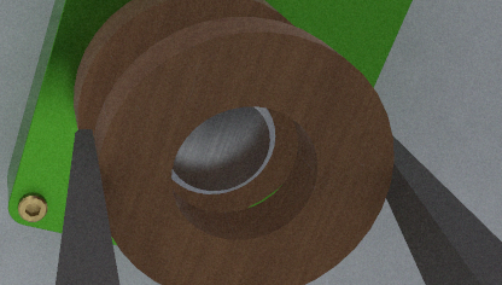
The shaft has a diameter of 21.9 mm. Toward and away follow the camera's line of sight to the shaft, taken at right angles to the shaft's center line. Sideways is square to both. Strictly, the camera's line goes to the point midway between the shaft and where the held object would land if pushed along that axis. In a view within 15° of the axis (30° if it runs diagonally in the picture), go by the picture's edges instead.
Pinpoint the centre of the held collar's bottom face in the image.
[229, 151]
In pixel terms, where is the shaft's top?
[218, 145]
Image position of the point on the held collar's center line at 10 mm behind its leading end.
[243, 173]
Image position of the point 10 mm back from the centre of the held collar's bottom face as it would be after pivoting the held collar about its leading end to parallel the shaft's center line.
[243, 175]
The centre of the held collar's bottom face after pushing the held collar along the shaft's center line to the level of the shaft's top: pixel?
[223, 141]
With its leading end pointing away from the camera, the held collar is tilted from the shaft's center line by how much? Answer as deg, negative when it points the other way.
2
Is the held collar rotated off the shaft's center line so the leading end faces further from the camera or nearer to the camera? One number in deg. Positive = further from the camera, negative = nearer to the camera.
2
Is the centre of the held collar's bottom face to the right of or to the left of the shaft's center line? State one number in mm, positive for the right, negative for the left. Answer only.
1.1
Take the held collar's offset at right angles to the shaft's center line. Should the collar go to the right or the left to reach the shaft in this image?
The left
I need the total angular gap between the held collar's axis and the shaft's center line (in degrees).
2
